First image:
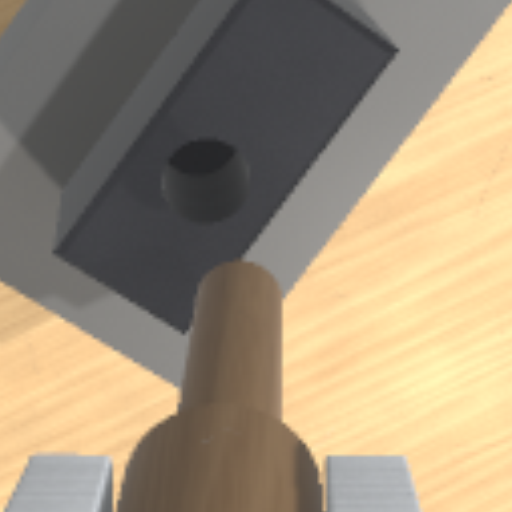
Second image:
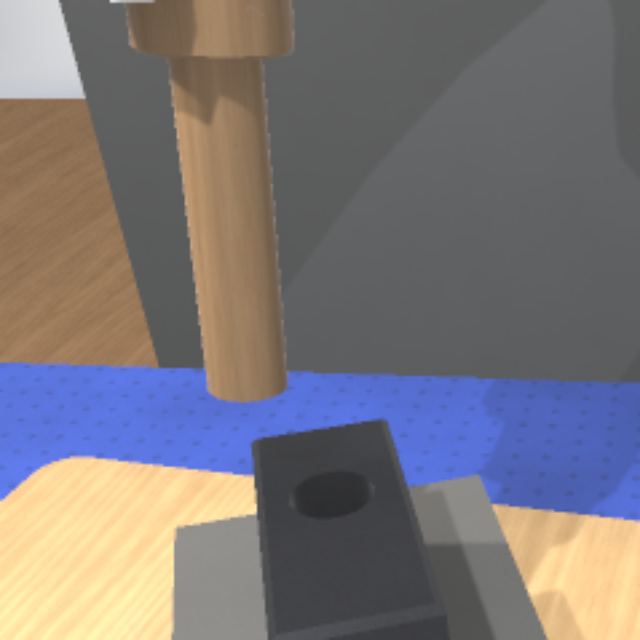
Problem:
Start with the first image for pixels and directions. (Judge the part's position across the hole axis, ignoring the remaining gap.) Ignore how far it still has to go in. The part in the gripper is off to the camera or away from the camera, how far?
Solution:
Away from the camera, 13 mm.
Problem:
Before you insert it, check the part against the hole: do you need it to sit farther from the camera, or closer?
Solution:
Closer
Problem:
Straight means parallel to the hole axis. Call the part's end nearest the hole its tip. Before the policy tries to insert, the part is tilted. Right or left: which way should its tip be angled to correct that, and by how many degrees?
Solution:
Left, 7 degrees
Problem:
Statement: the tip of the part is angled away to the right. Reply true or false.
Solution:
true
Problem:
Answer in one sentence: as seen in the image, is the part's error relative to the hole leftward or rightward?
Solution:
Its error is rightward.
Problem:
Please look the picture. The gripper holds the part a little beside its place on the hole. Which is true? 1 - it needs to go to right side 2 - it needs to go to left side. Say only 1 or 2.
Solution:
2
